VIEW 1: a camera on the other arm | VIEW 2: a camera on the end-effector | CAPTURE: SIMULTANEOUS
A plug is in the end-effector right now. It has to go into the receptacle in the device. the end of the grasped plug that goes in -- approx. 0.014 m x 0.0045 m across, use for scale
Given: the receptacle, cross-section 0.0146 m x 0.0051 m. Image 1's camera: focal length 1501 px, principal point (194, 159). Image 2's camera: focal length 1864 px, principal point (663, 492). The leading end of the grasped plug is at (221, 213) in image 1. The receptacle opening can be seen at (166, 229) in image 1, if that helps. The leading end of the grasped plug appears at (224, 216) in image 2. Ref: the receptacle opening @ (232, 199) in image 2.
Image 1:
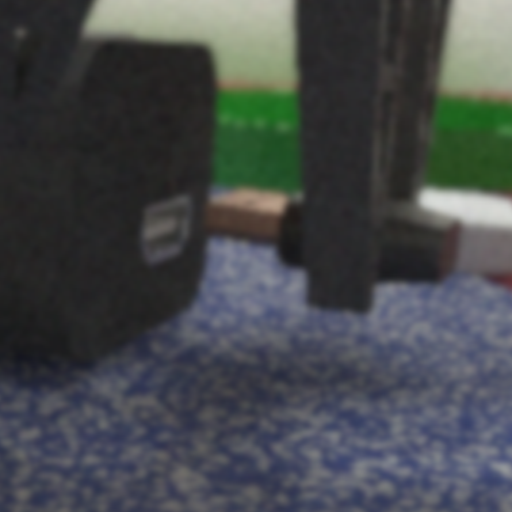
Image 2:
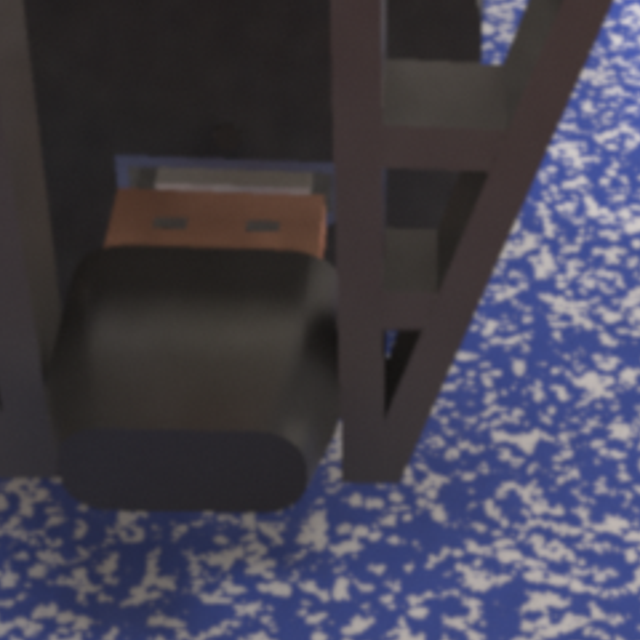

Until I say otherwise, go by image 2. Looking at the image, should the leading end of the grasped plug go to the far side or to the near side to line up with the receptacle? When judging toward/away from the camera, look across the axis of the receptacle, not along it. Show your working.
Image 2: tip at (224, 216), receptacle at (232, 199)
Image 1: tip at (221, 213), receptacle at (166, 229)
Let g be the gap along the axis, d the offset away from image 2's camera, and s the offset to the right in image 2
s ≈ -0.4 mm
In image 2 it looks 1.3 mm out along the axis: 0.52 g + 0.85 d = 1.3
In image 1 it looks 6.2 mm out along the axis: 0.95 g - 0.01 d + 0.31 s = 6.2
Solving: g = 6.6 mm, d = -2.5 mm
Final answer: far side
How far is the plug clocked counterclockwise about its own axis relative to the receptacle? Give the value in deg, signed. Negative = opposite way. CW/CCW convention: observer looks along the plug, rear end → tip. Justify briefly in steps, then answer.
Across its tip, its midline runs from (122, 213) to (325, 220)
Matched to the receptacle, that would run from (122, 213) to (325, 220)
So it's rolled about 0°
Final answer: 0
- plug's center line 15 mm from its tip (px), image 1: (346, 233)
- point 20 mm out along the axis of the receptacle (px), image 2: (206, 356)
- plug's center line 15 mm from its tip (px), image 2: (203, 348)
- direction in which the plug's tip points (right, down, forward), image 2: [-0.08, -0.68, 0.73]
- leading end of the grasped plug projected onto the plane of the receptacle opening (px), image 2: (232, 169)
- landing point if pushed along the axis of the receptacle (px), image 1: (167, 208)
